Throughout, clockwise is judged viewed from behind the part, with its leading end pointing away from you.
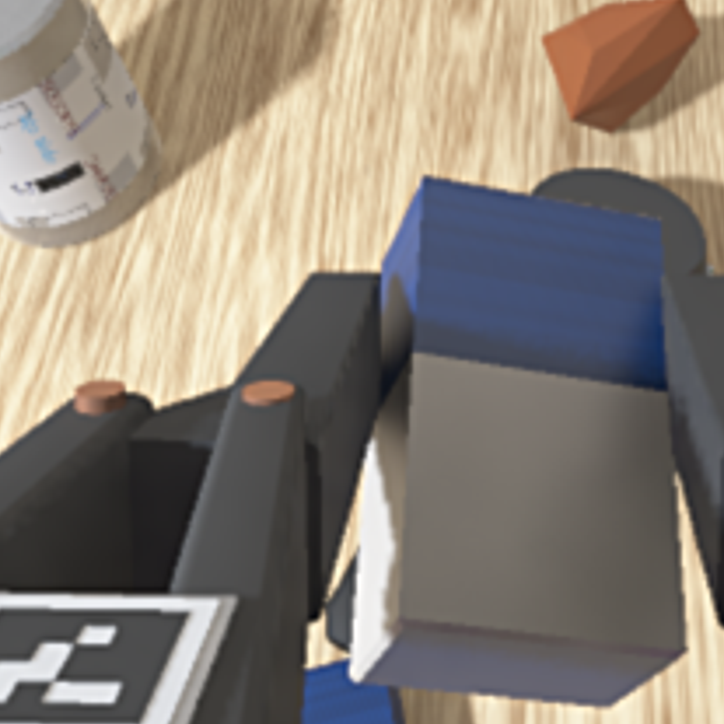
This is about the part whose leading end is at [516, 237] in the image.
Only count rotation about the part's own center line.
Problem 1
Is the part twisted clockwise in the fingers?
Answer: yes

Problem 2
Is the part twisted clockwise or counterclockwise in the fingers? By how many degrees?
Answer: clockwise, 18°
